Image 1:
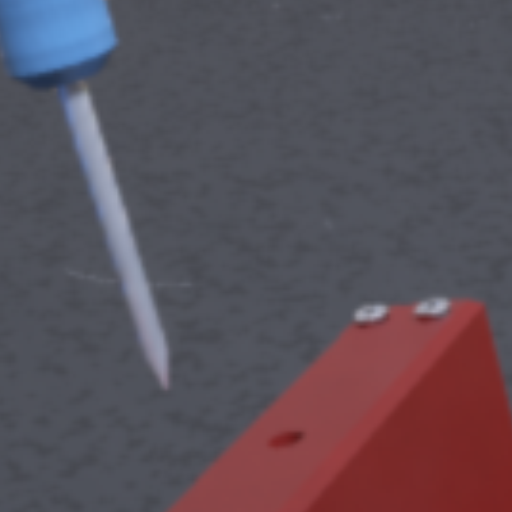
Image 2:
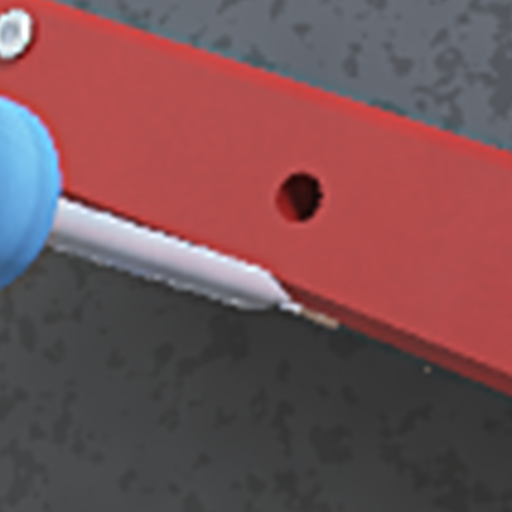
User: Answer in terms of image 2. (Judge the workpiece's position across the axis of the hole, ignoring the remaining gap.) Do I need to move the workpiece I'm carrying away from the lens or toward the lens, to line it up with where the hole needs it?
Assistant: I need to move it away from the lens.
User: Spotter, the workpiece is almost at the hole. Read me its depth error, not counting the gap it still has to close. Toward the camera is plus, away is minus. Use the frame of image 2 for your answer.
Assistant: +7.9 mm
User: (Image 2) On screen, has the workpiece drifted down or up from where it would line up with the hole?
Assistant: Down
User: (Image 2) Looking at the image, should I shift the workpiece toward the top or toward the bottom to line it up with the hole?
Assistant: Shift it toward the top of the image.
